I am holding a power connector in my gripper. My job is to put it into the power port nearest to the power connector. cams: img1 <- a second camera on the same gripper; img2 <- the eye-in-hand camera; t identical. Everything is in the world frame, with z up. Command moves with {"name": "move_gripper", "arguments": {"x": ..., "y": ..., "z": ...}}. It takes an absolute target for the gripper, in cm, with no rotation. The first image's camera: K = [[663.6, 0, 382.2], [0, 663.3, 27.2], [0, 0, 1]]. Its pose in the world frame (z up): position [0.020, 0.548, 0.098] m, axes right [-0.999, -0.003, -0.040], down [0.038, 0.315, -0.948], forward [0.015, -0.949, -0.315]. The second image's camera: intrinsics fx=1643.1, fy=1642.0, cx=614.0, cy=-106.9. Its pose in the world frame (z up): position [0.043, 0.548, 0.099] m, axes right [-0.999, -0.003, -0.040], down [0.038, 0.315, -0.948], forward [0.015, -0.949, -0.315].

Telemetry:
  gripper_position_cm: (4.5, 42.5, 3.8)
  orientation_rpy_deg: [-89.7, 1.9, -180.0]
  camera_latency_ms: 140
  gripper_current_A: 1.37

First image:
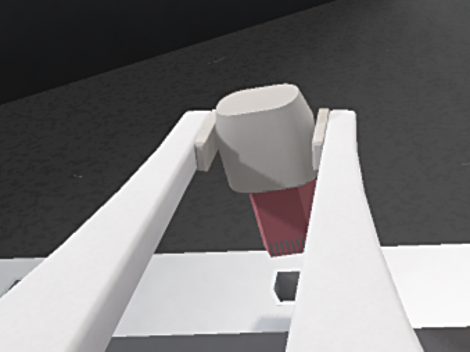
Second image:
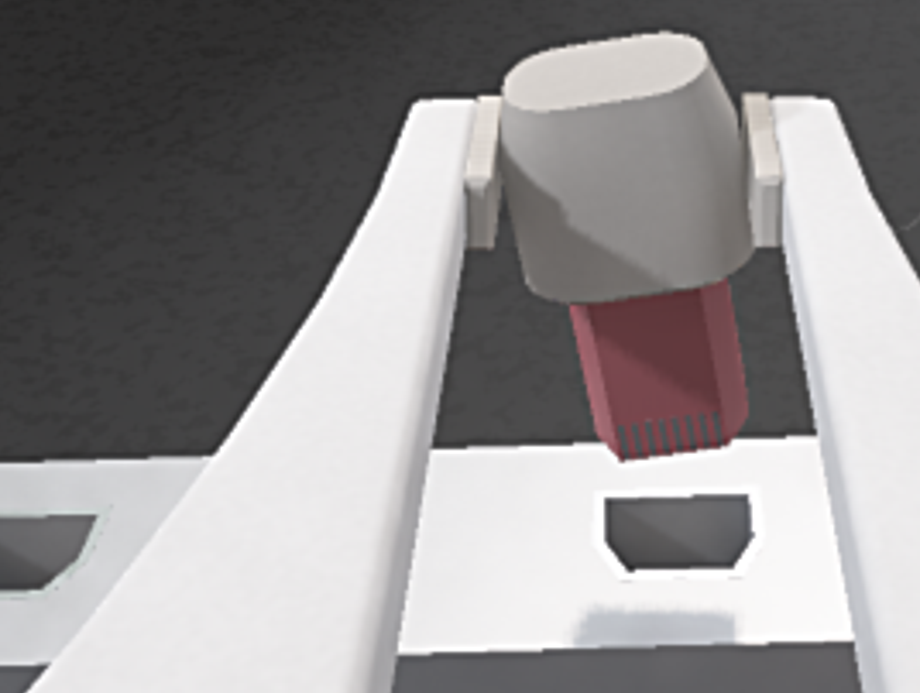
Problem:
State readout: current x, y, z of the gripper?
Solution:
(4.5, 42.5, 3.8)
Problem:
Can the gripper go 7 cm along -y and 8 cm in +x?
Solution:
{"name": "move_gripper", "arguments": {"x": 12.5, "y": 35.5, "z": 3.8}}
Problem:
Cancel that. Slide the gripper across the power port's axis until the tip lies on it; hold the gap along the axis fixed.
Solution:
{"name": "move_gripper", "arguments": {"x": 4.5, "y": 42.1, "z": 3.8}}
